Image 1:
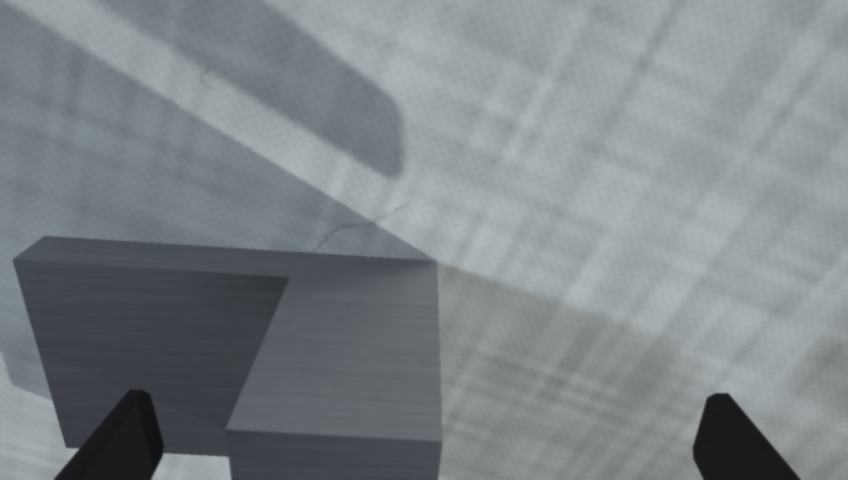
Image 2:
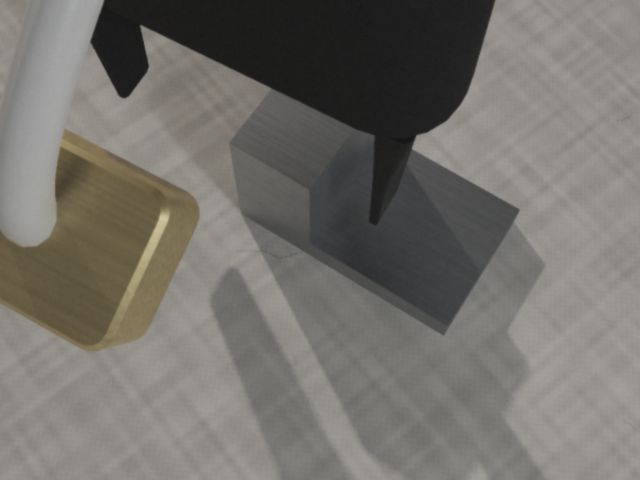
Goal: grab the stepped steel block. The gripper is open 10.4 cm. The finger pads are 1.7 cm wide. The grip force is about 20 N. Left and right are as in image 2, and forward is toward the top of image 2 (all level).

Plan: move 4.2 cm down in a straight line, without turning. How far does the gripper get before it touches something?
About 3.0 cm
